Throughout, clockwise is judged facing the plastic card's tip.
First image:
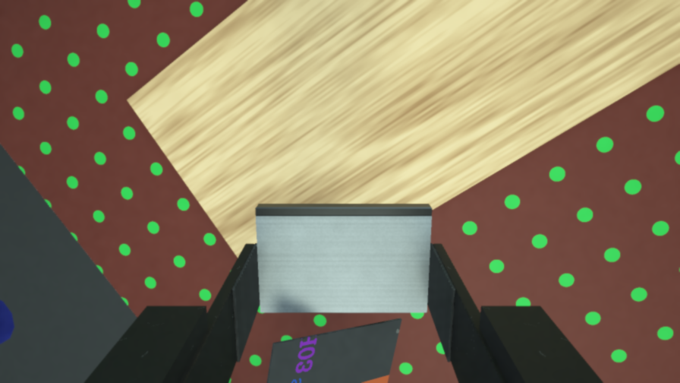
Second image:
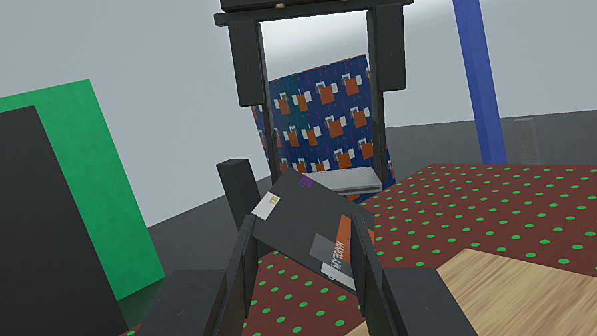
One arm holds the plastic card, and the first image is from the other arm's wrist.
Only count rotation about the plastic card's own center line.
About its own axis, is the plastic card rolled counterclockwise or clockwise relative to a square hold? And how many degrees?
Counterclockwise, 28 degrees
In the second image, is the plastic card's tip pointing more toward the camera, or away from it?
Away
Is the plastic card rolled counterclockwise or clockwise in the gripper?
Counterclockwise
